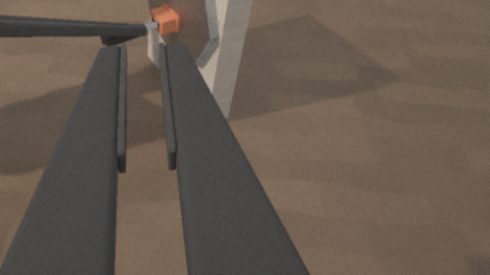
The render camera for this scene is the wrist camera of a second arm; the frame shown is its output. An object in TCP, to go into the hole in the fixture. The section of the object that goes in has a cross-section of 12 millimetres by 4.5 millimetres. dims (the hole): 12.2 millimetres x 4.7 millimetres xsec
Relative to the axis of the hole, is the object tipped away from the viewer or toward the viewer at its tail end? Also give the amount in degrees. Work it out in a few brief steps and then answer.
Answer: If it were straight, the object would be seen about 65° from end-on
It's seen about 62° from end-on
Its tail end leans 65 - 62 = 3° toward the viewer, so its leading end points away from the viewer
Answer: toward, 3°
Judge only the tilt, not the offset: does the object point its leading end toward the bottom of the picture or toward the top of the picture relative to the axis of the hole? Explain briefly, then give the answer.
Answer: Leading end at (153, 24)
30 mm back along its center line: (121, 35)
If it were straight, that would be at (120, 33)
The difference has a component of 1.7 px toward the bottom of the picture
At about 1.27 px/mm, that's 1.7 / 1.27 = 1.3 mm
Its tail end leans asin(1.3 / 30) = 2° that way, so its leading end points toward the top of the picture
Answer: up
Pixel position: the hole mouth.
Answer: (155, 22)
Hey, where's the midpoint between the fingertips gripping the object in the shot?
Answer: (138, 29)
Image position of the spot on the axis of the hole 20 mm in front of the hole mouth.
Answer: (133, 28)
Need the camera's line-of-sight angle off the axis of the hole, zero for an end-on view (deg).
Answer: 65°
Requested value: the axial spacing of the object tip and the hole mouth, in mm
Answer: 1.9 mm
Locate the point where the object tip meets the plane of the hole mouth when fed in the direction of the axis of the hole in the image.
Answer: (155, 23)
